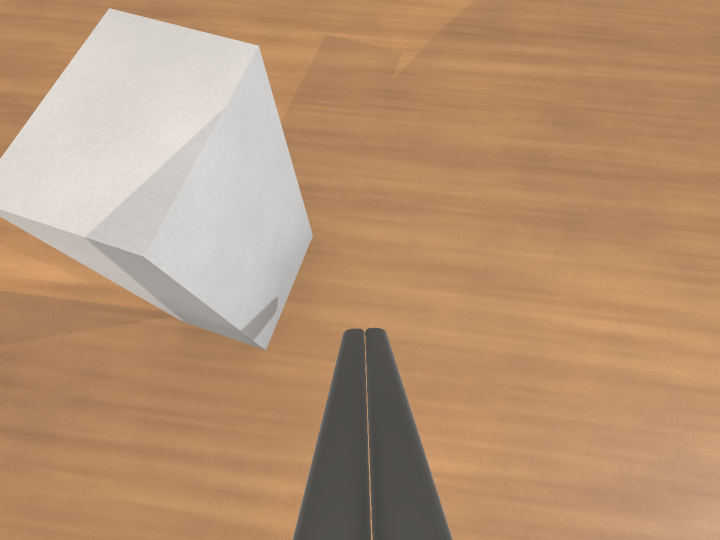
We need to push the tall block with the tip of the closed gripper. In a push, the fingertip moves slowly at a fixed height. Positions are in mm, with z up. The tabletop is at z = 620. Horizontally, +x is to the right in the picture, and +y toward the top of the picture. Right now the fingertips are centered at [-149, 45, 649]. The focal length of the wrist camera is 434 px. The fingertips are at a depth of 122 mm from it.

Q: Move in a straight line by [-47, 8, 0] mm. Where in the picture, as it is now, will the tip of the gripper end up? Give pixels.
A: [203, 310]

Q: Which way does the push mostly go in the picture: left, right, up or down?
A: left

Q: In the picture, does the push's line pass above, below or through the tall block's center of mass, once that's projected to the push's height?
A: Below it

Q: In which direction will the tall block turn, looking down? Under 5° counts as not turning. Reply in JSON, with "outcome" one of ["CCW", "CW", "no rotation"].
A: {"outcome": "CW"}

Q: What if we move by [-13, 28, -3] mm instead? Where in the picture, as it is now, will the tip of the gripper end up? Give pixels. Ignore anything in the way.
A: [324, 249]

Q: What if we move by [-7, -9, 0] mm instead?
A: [339, 368]

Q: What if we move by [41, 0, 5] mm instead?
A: [518, 331]

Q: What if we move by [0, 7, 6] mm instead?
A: [364, 305]
